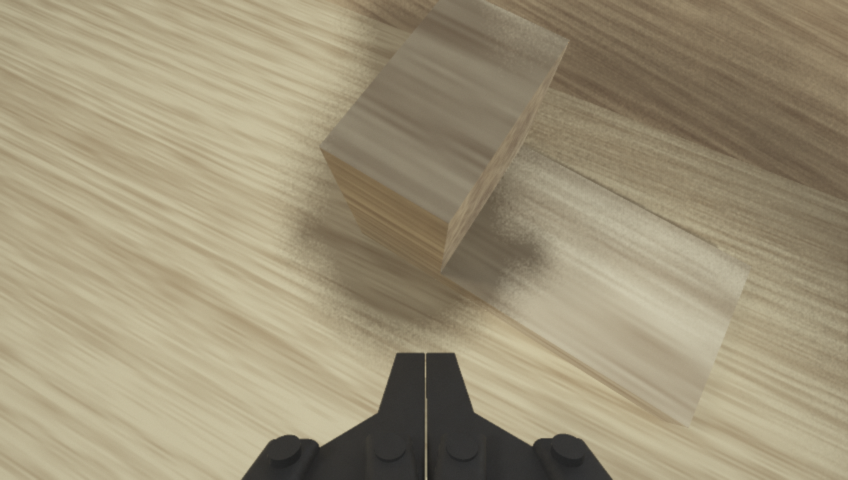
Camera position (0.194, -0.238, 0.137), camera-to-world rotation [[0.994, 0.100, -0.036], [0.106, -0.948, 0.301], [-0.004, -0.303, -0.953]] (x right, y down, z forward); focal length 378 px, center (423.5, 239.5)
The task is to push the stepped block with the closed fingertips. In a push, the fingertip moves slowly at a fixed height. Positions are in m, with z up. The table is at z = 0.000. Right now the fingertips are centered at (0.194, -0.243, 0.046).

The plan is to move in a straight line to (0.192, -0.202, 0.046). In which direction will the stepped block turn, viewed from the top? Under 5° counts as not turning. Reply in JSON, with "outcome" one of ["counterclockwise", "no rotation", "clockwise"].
{"outcome": "clockwise"}
